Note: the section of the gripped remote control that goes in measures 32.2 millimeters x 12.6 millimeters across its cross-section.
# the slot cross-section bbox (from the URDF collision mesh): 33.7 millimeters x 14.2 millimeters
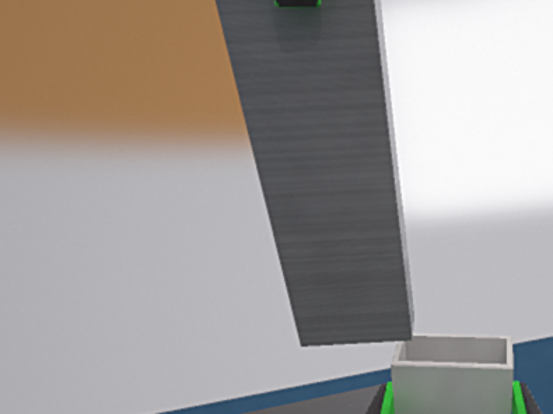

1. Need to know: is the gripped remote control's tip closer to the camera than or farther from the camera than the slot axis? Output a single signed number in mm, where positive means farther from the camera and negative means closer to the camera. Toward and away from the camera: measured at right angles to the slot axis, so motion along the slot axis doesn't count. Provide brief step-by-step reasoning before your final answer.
Tip at (359, 332), slot at (453, 349)
Gap along the axis ≈ 10.9 mm
Pushed straight in, it lands at (363, 362)
Its miss has a component of 5.8 px closer to the camera
Scale that way ≈ 1.86 px/mm
Offset = 5.8 / 1.86 = 3.1 mm
Answer: -3.1
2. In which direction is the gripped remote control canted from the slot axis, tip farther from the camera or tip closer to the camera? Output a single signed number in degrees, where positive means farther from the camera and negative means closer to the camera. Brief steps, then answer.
If it were straight, the gripped remote control would be seen about 58° from end-on
It's seen about 55° from end-on
Its back end leans 58 - 55 = 3° closer to the camera, so its tip points farther from the camera
Answer: 3
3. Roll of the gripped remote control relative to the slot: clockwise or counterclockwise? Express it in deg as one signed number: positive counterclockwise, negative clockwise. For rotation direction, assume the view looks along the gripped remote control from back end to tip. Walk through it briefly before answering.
Across its tip, its midline runs from (308, 335) to (411, 329)
Matched to the slot, that would run from (309, 332) to (411, 332)
So it's rolled about 5° counterclockwise
Answer: 5
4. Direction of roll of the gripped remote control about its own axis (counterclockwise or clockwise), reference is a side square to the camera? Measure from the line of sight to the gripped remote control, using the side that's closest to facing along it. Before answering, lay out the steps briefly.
Across its tip, its midline runs from (308, 335) to (411, 329)
Square to the camera, that would run from (306, 342) to (410, 322)
So it's rolled about 13° clockwise
Answer: Clockwise
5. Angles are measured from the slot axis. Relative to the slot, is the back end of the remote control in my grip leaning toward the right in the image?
No
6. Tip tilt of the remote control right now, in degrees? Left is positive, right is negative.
-3°
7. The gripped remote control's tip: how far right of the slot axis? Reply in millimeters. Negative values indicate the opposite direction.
-28.4
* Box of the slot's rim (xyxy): [397, 335, 507, 364]
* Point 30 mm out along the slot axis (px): (452, 264)
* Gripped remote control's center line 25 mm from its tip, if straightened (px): (351, 256)
